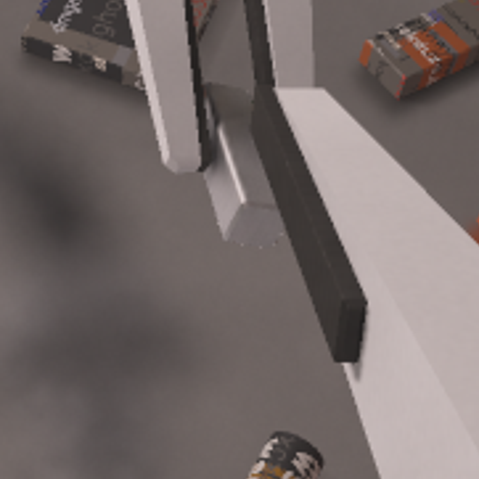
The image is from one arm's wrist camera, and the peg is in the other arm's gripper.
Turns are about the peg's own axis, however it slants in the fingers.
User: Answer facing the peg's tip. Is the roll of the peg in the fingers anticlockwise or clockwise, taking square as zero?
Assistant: Clockwise
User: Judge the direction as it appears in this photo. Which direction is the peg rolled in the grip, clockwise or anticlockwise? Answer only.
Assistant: Clockwise
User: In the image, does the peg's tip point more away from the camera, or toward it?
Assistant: Toward
